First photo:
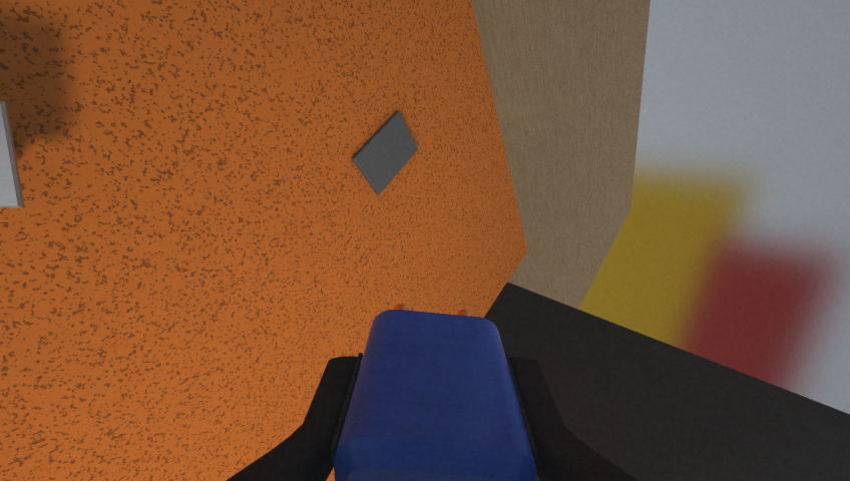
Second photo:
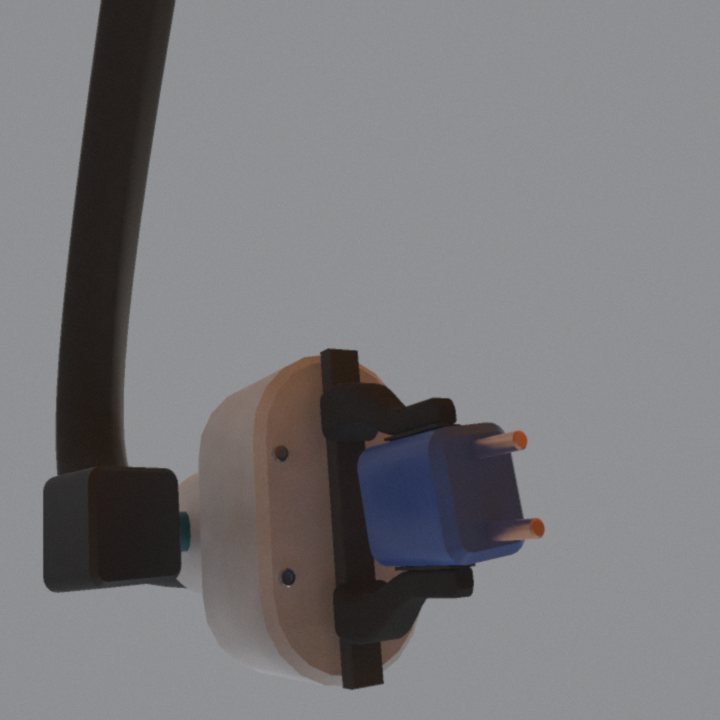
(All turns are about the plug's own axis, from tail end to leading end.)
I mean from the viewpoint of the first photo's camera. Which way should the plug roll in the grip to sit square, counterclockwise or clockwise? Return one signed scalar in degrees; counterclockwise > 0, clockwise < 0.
6

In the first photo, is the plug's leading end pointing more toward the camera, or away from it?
away
